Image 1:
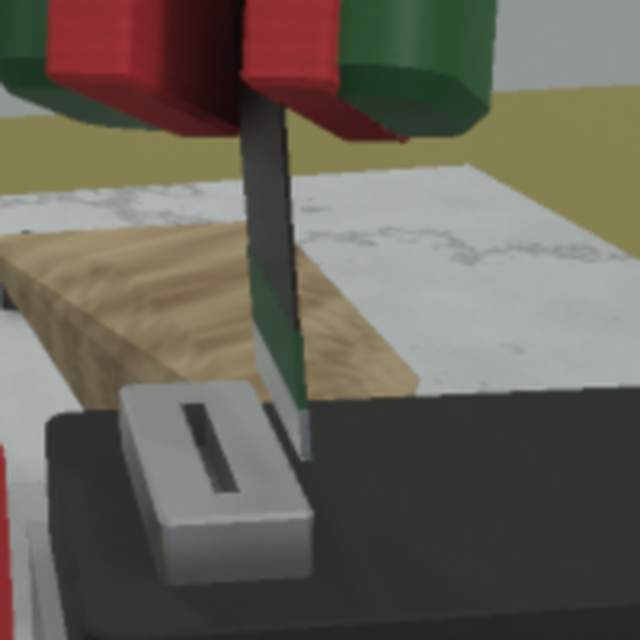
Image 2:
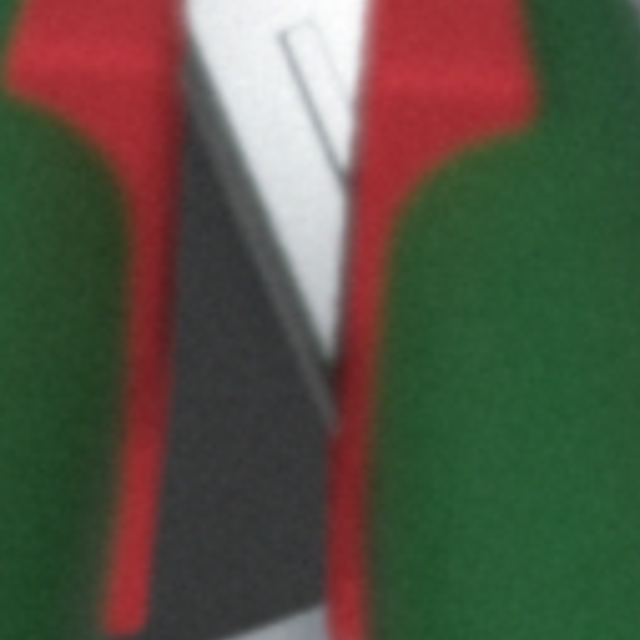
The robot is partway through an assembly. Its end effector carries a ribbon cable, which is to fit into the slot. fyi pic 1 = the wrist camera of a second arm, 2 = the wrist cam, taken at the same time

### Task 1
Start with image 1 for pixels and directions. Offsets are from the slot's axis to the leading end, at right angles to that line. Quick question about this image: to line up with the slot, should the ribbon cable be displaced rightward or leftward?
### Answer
It should be displaced leftward.

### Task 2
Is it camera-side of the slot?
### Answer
Yes.

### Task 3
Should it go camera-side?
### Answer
No.

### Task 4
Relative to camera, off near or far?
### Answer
Near

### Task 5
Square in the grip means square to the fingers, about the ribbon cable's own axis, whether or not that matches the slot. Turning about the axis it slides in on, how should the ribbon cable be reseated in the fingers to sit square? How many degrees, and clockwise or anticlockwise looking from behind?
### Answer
27 degrees clockwise

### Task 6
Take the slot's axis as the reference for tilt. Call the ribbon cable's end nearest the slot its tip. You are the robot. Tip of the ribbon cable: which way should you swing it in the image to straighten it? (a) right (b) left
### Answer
b

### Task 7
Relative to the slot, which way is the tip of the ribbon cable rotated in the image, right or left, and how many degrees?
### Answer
Right, 5 degrees

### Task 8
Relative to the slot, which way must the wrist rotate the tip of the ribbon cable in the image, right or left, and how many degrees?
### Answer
Left, 5 degrees

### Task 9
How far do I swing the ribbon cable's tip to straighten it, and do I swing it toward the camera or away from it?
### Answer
4°, toward the camera
